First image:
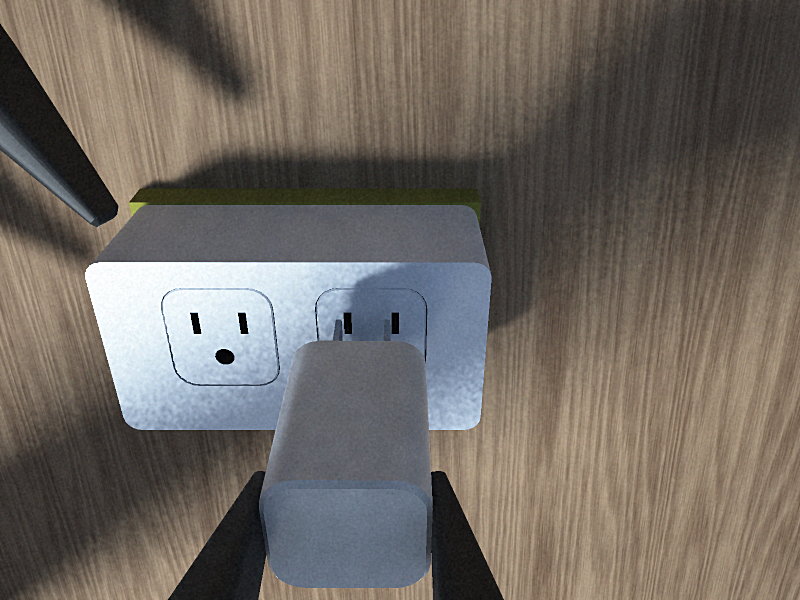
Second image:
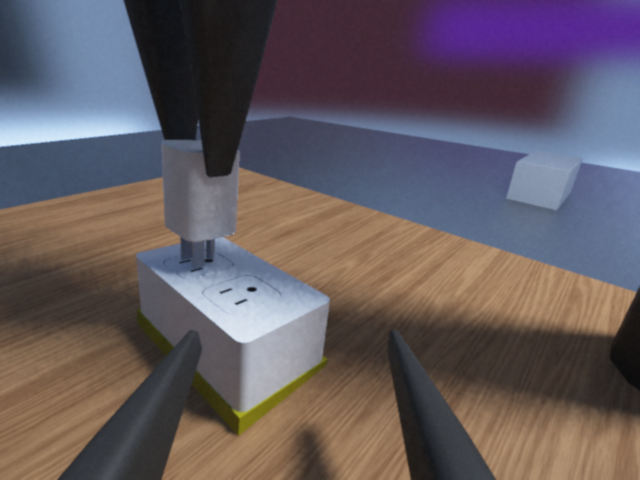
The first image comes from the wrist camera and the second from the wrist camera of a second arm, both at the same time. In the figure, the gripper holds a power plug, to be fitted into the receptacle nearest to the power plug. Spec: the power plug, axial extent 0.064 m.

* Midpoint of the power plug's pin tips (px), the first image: (364, 344)
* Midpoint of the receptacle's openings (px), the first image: (371, 339)
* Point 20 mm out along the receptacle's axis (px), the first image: (369, 384)
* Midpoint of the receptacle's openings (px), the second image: (199, 263)
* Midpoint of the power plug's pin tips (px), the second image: (200, 260)
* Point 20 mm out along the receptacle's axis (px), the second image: (198, 230)
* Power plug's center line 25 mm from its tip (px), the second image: (201, 218)
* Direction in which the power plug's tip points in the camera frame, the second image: [-0.12, 0.93, 0.36]
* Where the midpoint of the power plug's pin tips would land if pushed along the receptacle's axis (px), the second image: (201, 264)
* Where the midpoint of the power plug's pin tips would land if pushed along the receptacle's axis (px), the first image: (364, 339)

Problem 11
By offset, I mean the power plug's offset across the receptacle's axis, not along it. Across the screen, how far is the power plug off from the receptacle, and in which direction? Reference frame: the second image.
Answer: 1.0 mm to the right

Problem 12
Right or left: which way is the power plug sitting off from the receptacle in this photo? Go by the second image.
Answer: right

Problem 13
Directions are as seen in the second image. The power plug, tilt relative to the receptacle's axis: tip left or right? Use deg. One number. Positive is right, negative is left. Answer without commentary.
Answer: -1

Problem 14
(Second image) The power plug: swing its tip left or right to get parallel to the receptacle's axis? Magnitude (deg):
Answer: 1° right

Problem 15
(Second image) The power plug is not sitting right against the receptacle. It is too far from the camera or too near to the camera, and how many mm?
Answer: Too near to the camera, by 1.8 mm.

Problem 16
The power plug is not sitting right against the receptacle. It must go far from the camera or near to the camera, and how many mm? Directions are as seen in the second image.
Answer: Far from the camera, by 1.8 mm.

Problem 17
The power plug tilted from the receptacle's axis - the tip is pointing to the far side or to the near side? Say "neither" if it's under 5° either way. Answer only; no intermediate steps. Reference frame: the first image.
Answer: neither

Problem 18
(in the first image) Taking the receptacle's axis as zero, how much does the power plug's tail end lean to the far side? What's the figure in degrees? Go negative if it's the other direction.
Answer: 1
